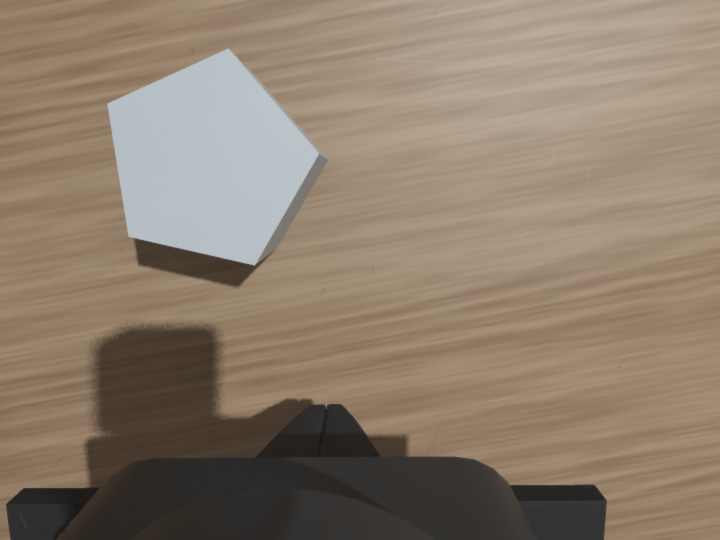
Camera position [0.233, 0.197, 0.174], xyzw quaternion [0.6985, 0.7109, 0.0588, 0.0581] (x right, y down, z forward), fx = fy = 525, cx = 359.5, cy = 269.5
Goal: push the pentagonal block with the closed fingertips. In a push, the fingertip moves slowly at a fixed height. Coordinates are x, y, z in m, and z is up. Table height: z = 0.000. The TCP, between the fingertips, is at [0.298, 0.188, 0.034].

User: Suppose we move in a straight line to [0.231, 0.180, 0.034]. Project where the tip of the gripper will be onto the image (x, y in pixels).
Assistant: [295, 171]

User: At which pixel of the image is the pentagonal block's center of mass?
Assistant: [226, 165]

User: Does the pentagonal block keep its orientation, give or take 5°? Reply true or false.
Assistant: false

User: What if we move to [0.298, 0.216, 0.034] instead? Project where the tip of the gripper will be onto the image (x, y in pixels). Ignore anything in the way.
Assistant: [424, 416]

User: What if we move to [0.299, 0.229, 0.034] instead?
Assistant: [468, 419]
